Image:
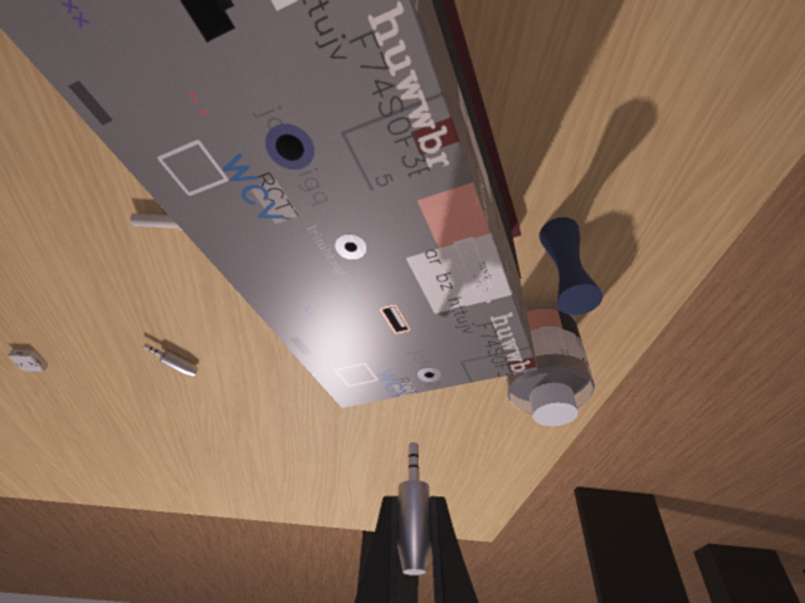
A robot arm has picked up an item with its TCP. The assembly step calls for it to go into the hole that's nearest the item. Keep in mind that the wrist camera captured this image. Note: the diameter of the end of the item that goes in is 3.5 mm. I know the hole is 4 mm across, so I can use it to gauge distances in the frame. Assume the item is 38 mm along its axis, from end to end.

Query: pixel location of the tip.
(413, 443)

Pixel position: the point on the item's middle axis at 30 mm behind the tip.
(414, 541)

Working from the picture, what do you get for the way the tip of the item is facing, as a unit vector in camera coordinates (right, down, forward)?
[0.01, -0.74, 0.67]

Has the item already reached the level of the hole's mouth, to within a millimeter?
no

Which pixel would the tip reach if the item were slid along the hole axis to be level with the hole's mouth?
(415, 377)

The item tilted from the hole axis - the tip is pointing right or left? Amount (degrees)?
left, 2°

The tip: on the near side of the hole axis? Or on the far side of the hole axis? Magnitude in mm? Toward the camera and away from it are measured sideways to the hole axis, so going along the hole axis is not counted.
far side, 2 mm

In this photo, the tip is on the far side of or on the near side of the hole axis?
far side

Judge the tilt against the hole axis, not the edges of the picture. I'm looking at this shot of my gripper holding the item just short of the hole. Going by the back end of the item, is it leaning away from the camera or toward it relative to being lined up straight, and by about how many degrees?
Away from the camera, 3°

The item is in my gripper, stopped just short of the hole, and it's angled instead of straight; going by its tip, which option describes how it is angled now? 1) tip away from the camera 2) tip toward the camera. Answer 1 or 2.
2

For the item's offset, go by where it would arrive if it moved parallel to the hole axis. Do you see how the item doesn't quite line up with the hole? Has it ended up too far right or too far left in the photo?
It's ended up too far left.

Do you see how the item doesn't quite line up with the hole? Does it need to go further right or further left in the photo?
It needs to go further right.

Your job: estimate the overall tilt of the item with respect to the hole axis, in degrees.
3°
